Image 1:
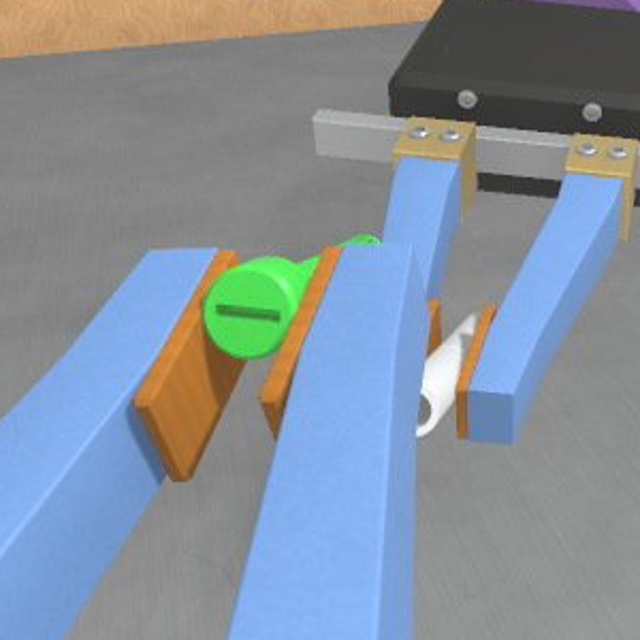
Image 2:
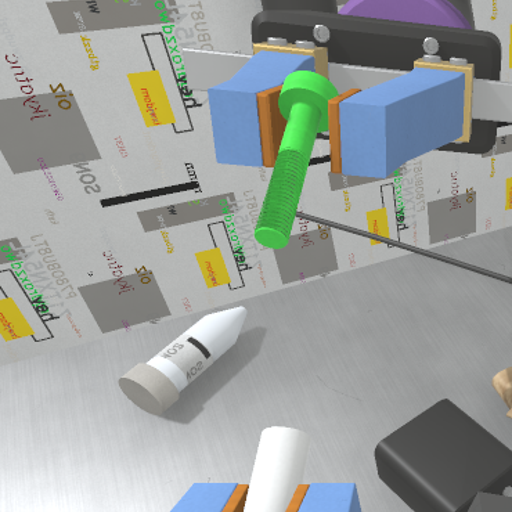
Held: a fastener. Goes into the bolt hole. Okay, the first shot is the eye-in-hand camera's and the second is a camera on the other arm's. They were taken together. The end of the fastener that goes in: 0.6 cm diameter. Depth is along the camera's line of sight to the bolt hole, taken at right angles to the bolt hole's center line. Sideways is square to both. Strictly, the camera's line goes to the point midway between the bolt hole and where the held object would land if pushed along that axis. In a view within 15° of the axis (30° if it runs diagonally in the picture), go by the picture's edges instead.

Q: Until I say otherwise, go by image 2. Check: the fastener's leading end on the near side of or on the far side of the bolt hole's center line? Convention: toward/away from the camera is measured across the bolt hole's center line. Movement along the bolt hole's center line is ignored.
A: Near side
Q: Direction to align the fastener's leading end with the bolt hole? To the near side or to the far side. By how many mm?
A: 31 mm to the far side
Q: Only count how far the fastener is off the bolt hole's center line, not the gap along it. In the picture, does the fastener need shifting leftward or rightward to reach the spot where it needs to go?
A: It needs shifting rightward.
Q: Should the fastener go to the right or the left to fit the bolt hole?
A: It should go to the right.
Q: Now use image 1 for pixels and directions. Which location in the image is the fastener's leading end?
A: (365, 253)
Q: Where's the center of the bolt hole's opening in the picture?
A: (413, 410)
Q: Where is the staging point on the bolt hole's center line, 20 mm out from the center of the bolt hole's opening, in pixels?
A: (377, 451)
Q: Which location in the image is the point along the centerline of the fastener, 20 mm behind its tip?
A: (314, 279)
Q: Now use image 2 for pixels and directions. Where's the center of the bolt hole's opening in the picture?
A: (286, 436)
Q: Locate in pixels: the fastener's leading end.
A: (270, 239)
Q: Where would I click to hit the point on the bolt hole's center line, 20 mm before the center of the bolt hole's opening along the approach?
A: (304, 352)
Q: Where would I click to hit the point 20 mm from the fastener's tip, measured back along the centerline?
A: (293, 160)
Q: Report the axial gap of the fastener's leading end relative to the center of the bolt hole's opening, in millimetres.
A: 25
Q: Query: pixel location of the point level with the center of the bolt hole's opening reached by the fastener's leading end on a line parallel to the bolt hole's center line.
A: (238, 358)
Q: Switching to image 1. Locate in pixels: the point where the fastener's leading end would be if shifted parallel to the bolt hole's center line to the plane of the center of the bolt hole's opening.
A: (411, 228)
